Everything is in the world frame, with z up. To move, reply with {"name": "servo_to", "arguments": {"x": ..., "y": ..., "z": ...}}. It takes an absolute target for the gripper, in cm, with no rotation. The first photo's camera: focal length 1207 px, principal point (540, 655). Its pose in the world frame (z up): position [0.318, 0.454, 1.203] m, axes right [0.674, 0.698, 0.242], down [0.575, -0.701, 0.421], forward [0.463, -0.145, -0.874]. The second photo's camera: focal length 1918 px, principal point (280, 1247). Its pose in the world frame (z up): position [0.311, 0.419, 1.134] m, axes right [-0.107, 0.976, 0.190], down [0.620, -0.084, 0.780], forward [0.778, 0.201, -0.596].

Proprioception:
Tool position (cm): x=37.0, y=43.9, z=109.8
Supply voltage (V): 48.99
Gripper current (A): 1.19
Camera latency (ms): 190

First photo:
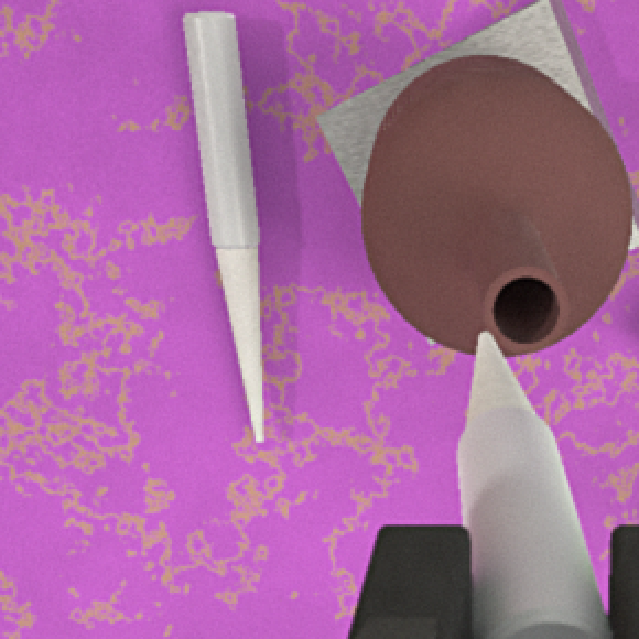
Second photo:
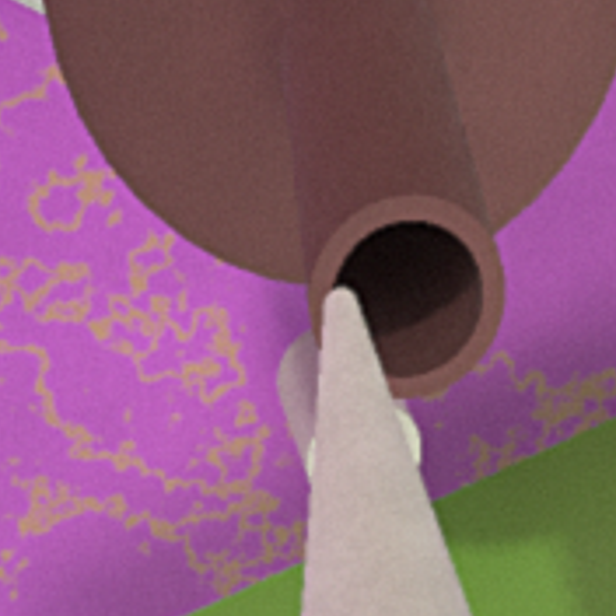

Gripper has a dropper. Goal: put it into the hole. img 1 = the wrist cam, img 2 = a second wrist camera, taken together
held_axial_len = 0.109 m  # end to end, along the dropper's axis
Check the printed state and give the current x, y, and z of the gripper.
x=37.0, y=43.9, z=109.8

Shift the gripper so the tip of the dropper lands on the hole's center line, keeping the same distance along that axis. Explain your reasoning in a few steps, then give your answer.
Now at x=37.0, y=43.9, z=109.8
Move by x=0.4, y=0.6, z=0.1
x: 37.0 + 0.4 = 37.4
y: 43.9 + 0.6 = 44.5
z: 109.8 + 0.1 = 109.9
Final answer: {"name": "servo_to", "arguments": {"x": 37.4, "y": 44.5, "z": 109.9}}
